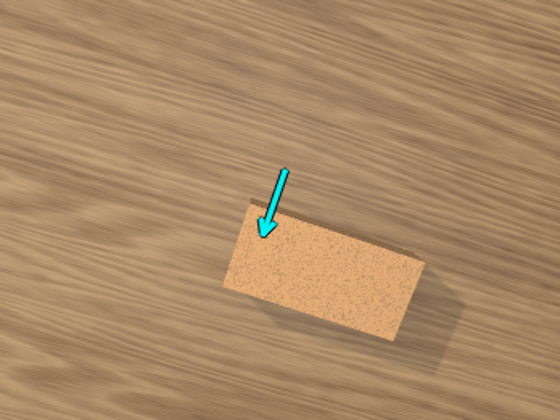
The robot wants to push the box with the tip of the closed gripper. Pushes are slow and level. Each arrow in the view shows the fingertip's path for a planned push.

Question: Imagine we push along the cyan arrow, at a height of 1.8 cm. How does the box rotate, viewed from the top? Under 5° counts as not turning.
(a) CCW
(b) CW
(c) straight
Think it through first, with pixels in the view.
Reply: The push goes from (285, 171) to (263, 233).
In the view, it goes mostly down.
The center of mass is at (321, 268).
The push's line passes left of the center of mass.
Pushing down, left of the center of mass, turns it counterclockwise.
Answer: a
